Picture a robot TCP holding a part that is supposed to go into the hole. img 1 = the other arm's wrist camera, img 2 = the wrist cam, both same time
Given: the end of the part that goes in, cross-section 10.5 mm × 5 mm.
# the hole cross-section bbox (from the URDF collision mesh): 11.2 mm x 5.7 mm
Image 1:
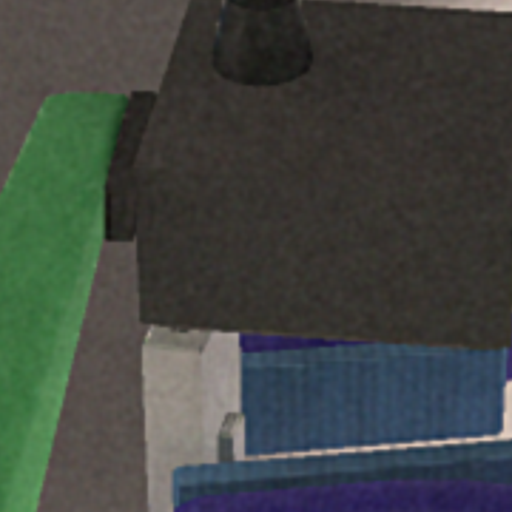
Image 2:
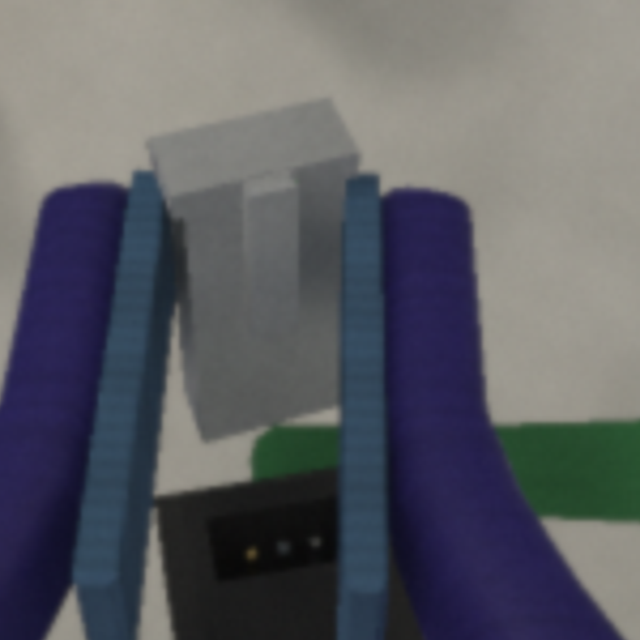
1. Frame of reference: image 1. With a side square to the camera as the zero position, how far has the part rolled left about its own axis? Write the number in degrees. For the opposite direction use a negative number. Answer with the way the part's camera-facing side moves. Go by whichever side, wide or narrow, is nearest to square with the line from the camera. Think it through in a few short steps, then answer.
Across its tip, its midline runs from (162, 303) to (220, 312)
Square to the camera, that would run from (160, 309) to (221, 306)
So it's rolled about 19° left
Answer: 19
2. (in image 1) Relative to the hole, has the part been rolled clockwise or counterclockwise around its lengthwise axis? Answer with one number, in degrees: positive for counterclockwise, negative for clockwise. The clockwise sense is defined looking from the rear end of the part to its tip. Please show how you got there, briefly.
Across its tip, its midline runs from (162, 303) to (220, 312)
Matched to the hole, that would run from (161, 305) to (221, 309)
So it's rolled about 8° counterclockwise
Answer: 8
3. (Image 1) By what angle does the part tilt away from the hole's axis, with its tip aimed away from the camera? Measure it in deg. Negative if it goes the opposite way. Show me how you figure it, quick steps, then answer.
Tip at (191, 307)
10 mm back along its center line: (193, 401)
If it were straight, that would be at (194, 401)
The difference has a component of 0.1 px away from the camera
At about 7.93 px/mm, that's 0.1 / 7.93 = 0.0 mm
Its rear end leans asin(0.0 / 10) = 0° that way
Answer: 0
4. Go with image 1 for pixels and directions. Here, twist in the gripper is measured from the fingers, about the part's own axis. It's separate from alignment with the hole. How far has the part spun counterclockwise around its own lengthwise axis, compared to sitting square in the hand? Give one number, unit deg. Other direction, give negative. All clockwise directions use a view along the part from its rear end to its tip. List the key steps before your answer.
Across its tip, its midline runs from (162, 303) to (220, 312)
Square in the fingers, that would run from (160, 309) to (221, 305)
So it's rolled about 20° counterclockwise
Answer: 20
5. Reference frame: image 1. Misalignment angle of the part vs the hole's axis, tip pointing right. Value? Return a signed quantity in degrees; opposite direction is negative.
0
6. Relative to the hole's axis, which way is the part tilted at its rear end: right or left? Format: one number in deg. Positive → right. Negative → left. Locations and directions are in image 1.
0
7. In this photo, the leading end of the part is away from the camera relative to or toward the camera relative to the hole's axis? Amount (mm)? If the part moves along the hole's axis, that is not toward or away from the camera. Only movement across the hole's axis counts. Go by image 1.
Away, 1.5 mm
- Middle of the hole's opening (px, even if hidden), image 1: (264, 227)
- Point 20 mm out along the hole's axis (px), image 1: (267, 418)
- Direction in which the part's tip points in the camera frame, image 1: [0.03, -0.88, -0.48]
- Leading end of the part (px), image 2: (261, 402)
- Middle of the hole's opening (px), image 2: (283, 537)
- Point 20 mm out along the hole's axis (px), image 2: (281, 374)
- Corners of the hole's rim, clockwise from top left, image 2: (205, 518), (346, 494), (363, 556), (216, 582)
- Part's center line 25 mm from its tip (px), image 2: (253, 155)
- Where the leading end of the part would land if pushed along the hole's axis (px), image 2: (263, 471)
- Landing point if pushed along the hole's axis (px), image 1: (188, 219)
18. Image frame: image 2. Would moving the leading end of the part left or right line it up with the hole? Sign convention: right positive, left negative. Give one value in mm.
1.4
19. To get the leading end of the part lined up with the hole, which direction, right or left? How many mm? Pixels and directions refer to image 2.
Right, 1.4 mm
